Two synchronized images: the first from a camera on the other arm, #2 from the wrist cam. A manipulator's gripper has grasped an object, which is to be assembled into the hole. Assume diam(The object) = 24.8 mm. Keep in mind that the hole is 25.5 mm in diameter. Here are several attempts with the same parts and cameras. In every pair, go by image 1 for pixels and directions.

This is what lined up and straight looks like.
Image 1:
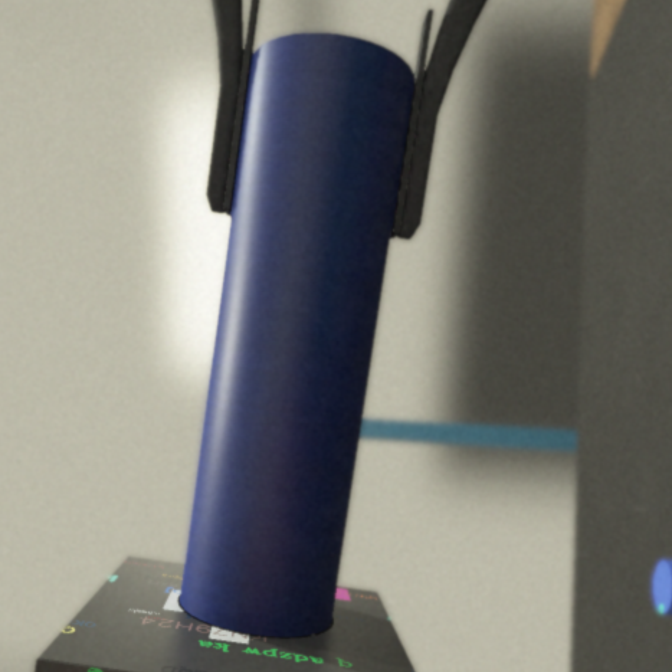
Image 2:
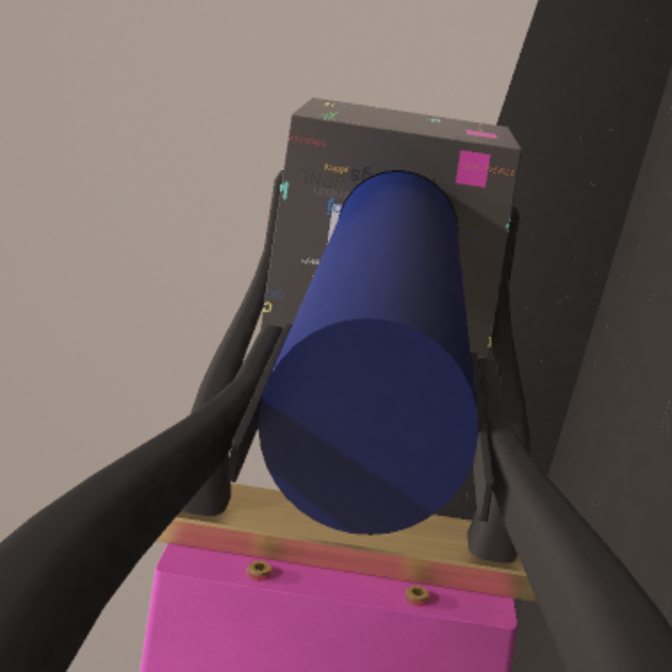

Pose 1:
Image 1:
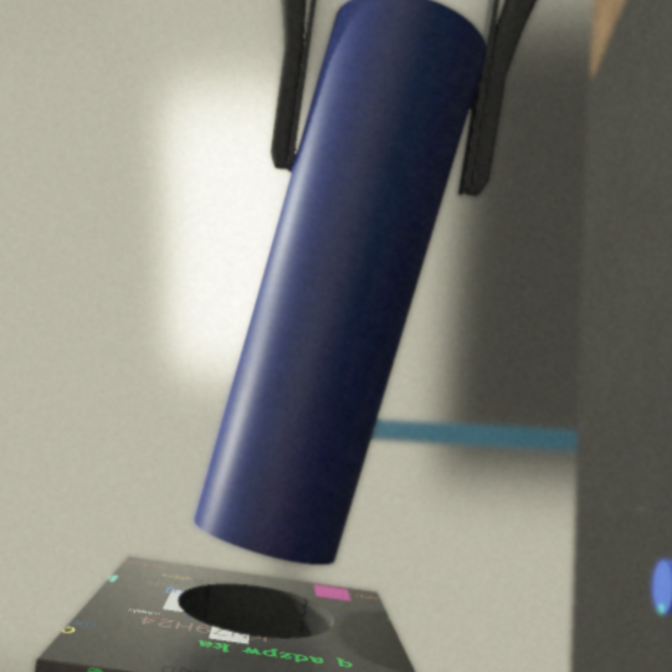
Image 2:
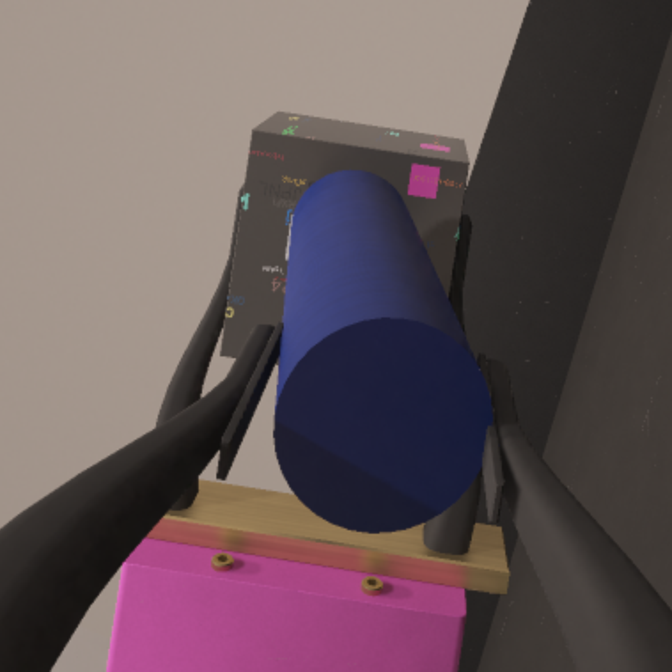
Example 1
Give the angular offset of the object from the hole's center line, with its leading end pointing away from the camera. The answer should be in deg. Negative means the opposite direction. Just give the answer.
-1

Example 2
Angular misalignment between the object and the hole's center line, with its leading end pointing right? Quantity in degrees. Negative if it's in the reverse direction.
-8

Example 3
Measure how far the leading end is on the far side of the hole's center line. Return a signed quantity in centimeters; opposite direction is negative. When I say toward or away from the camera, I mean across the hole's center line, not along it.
0.52
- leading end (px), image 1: (264, 538)
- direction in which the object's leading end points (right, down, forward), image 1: [-0.27, 0.96, 0.07]
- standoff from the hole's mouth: 1.03 cm

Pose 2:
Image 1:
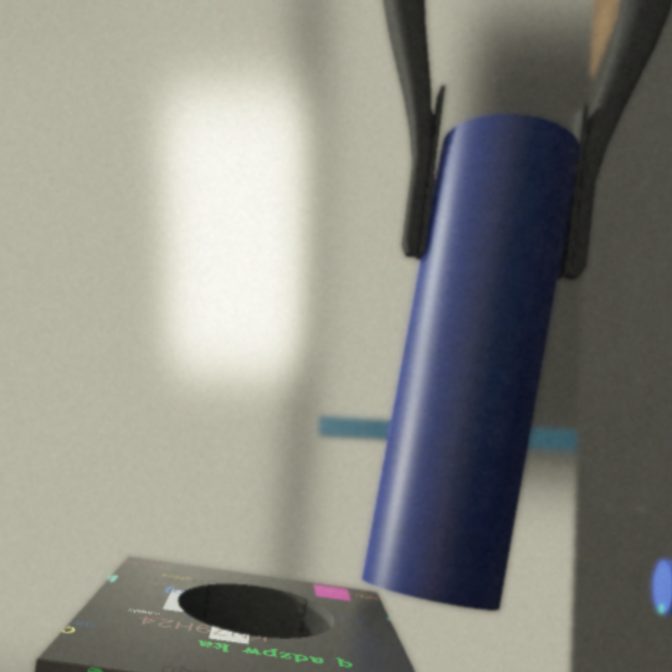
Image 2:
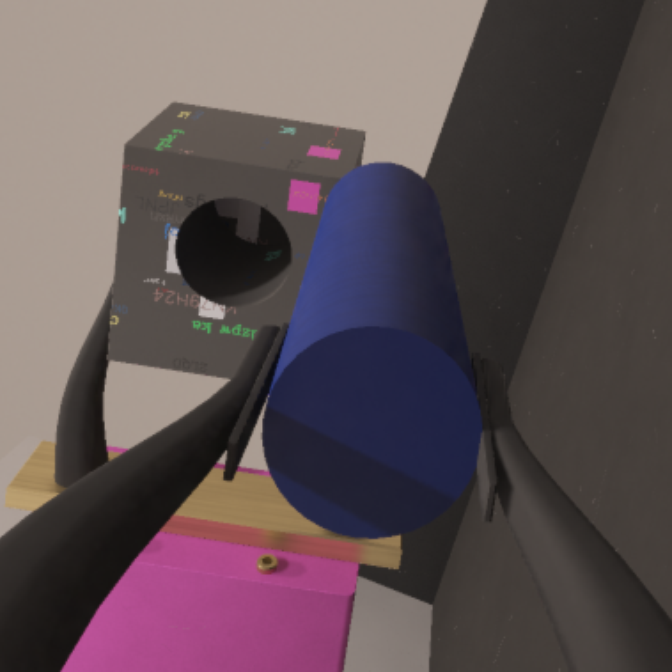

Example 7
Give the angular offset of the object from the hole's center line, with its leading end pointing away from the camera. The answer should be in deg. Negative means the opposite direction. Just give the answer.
-8

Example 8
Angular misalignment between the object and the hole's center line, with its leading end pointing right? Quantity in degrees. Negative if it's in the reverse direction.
-2

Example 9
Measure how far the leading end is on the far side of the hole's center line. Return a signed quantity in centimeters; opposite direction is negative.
1.81
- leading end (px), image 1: (429, 593)
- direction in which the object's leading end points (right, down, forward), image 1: [-0.19, 0.98, -0.05]
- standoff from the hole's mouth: 0.28 cm

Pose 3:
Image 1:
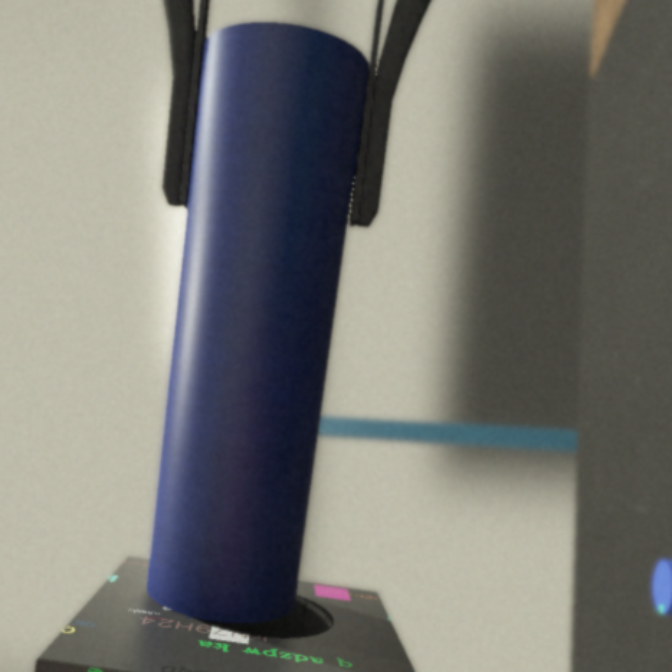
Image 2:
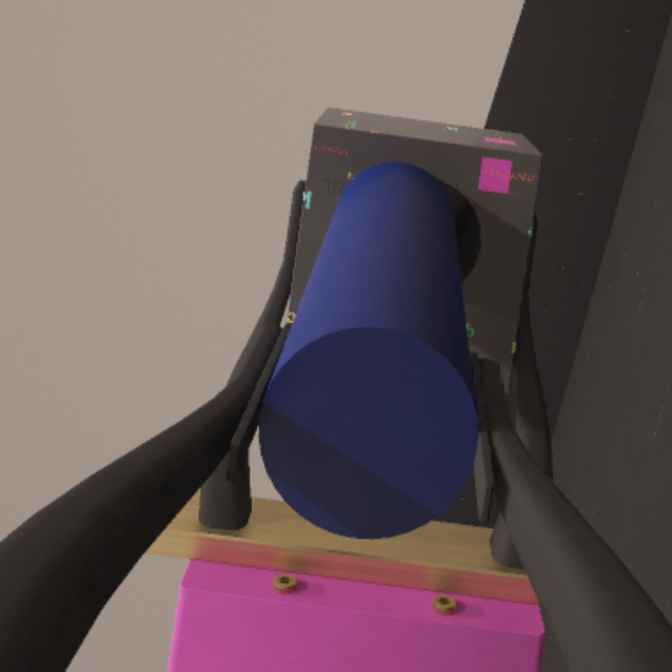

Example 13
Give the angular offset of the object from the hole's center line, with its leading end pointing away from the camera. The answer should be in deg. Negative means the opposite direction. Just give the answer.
3

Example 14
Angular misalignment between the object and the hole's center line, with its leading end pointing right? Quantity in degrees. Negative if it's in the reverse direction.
1

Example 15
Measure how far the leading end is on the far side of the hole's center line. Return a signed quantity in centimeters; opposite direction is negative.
0.32
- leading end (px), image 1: (221, 592)
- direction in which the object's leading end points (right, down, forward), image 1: [-0.13, 0.98, 0.14]
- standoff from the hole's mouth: 0.08 cm

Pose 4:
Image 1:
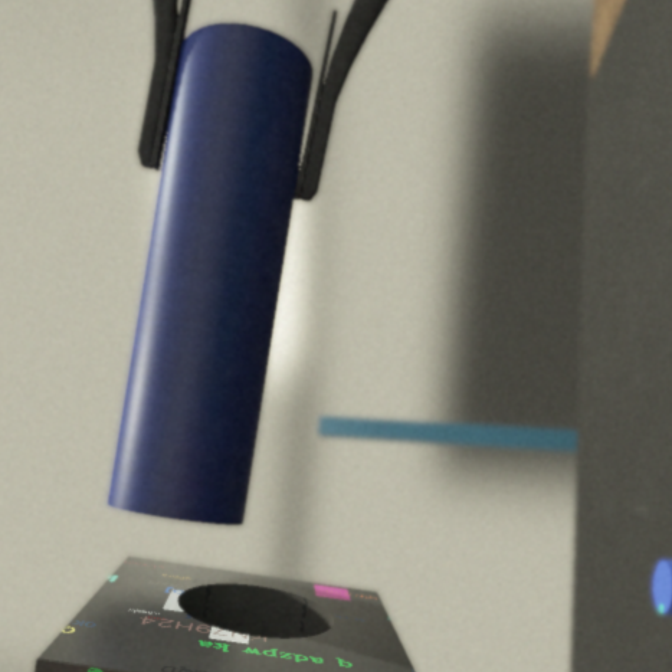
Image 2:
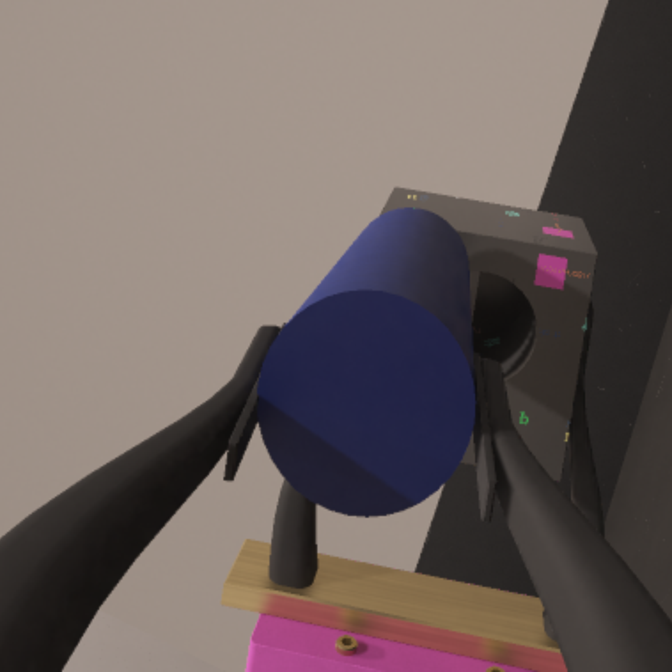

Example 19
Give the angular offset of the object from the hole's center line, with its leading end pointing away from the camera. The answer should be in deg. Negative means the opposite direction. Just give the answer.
-7

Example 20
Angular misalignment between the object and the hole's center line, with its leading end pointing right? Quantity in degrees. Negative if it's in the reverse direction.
-1

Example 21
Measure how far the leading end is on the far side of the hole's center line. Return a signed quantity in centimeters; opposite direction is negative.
1.50
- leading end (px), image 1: (176, 513)
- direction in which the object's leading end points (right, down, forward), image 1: [-0.15, 0.99, -0.03]
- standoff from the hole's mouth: 1.06 cm
